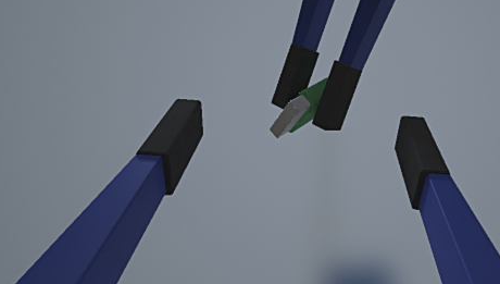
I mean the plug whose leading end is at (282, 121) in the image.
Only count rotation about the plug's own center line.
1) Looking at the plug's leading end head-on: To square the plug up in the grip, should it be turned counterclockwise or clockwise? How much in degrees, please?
Counterclockwise, 31°

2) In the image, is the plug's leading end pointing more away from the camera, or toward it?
Toward

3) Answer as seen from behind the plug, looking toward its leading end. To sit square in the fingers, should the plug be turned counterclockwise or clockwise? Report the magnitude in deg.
Clockwise, 31°

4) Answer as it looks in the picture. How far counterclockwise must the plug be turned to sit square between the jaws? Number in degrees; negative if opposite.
31
